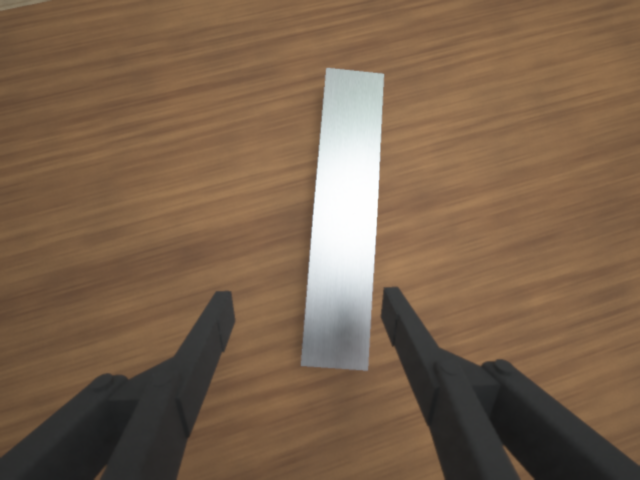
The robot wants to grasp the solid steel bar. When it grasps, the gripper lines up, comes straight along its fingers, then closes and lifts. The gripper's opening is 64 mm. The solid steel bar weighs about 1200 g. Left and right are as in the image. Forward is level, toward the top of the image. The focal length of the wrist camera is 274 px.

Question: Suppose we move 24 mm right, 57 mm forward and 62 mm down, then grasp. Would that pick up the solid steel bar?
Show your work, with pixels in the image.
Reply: Open fingertips: (296, 210) and (389, 209)
Their height above the table: 5 mm
Way in: clear.
The fingers overlap it by 23 mm from their tips.
Width at the pads: 41 mm
Once gripped, the pads press on it about 5° from head-on.
Weight: about 1200 g
Center of mass: (343, 212)
The pads can hold that.
Answer: Yes

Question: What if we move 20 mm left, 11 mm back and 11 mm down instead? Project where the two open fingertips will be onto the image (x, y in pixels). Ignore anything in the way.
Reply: (194, 329) and (333, 325)

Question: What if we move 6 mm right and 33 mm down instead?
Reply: (260, 299) and (376, 296)

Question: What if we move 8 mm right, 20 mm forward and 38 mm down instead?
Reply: (267, 262) and (377, 260)

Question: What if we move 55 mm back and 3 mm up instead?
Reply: (225, 452) and (388, 444)
